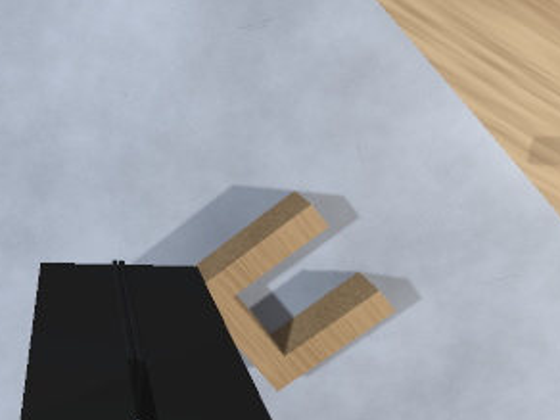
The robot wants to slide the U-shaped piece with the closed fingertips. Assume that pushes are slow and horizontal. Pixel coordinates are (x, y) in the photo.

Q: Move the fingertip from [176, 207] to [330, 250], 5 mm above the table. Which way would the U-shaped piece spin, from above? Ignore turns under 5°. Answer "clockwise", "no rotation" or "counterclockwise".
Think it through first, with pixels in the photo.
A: In the photo, it goes mostly right.
The center of mass is at [275, 300]. Projected to the push's height, it's at [271, 295].
The push's line passes above the center of mass.
Pushing right, above the center of mass, turns it clockwise.
Answer: clockwise
